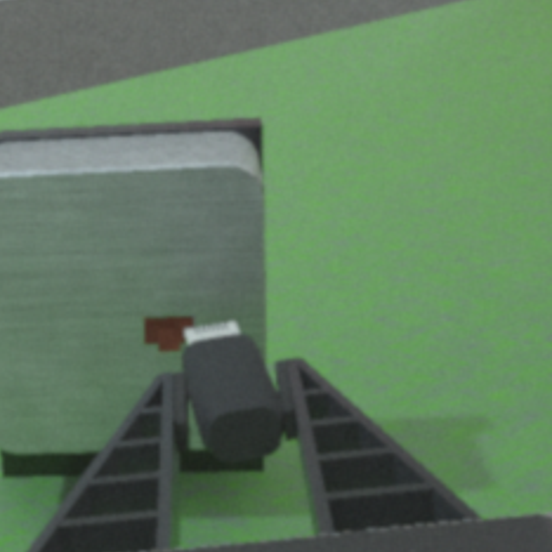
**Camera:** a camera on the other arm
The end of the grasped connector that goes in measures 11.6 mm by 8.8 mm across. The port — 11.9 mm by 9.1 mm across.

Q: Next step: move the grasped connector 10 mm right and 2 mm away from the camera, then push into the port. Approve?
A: No. That move goes the wrong way. Tilt the grasped connector's tail end 6 degrees left, pivoting on its leading end. Roll it 5 degrees clockwise, as seen from its tail end. Move the grasped connector 10 mm left and 2 mm away from the camera. Then slide it straight in.
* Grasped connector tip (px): (211, 338)
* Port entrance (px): (168, 330)
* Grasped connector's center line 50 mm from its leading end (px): (244, 431)
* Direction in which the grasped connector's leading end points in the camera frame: [-0.03, -0.42, 0.91]
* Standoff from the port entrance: 11 mm
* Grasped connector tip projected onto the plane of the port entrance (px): (210, 321)
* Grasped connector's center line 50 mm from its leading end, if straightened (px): (217, 433)
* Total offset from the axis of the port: 10 mm
